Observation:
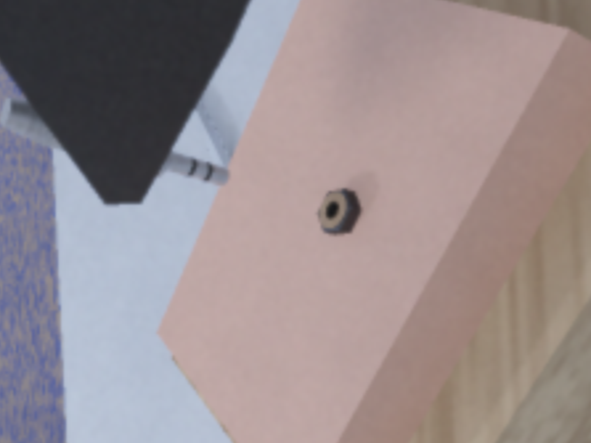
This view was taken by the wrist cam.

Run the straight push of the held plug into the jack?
Yes. It's lined up and straight, so slide it straight in.
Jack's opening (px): (332, 210)
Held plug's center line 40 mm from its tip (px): (23, 116)
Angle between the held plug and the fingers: 59 deg
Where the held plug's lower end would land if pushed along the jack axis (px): (332, 210)
